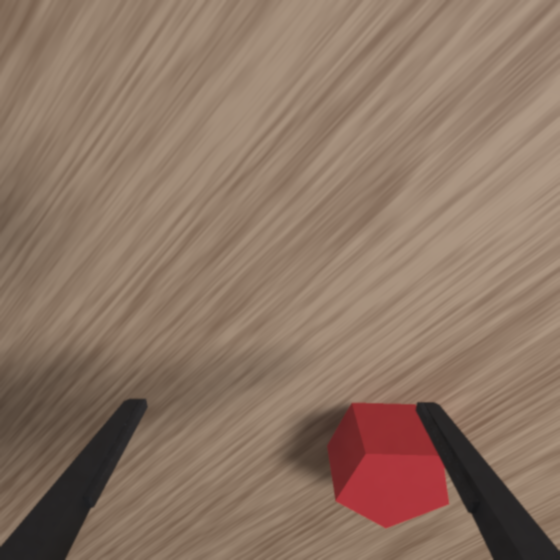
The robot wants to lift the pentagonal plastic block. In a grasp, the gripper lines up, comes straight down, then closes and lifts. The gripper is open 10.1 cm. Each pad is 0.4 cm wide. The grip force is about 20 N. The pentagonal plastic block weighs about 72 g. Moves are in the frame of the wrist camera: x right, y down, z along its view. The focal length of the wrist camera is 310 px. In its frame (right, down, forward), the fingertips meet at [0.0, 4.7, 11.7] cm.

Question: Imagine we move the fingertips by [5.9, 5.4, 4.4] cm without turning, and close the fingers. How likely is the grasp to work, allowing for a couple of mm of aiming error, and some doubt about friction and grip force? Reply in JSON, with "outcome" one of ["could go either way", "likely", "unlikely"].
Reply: {"outcome": "likely"}

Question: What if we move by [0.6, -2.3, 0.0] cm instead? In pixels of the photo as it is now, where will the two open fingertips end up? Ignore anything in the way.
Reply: [163, 341] and [431, 344]

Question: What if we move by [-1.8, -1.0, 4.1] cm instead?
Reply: [146, 351] and [345, 353]

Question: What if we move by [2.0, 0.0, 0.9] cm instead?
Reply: [205, 393] and [454, 396]

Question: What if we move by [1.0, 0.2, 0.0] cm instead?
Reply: [174, 406] and [442, 409]

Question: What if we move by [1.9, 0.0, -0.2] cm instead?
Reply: [197, 404] and [469, 407]

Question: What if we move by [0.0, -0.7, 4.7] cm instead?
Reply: [185, 353] and [376, 355]
